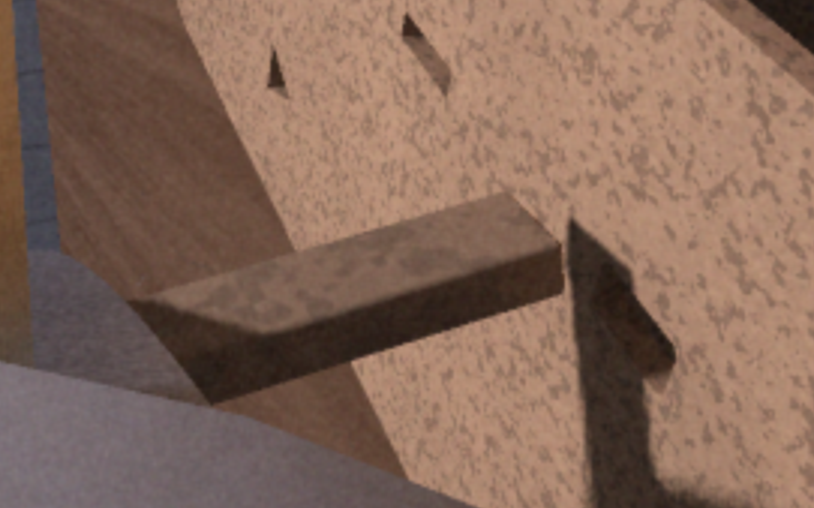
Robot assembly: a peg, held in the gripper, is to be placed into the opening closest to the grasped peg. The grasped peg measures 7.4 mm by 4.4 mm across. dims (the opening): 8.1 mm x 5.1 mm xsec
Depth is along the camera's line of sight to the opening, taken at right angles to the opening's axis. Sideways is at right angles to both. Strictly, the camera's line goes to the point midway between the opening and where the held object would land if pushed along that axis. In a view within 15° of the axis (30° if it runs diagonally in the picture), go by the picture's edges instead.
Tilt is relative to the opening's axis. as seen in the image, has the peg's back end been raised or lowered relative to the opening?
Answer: it's been lowered.
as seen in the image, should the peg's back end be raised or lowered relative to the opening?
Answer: it should be raised.
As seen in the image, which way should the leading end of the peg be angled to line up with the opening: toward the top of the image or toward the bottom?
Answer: bottom
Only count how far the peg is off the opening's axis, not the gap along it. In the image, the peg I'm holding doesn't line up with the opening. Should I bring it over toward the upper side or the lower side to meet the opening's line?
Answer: lower
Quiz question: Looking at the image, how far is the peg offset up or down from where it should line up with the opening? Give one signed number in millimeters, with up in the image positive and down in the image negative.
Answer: +6.9 mm
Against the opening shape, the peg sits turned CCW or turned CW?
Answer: CCW
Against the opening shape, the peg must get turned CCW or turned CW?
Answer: CW
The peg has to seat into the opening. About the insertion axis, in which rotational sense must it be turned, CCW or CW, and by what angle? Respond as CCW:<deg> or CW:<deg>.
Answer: CW:16
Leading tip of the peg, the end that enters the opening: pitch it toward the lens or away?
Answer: Away
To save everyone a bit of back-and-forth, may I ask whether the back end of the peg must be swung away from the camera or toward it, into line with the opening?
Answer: Toward
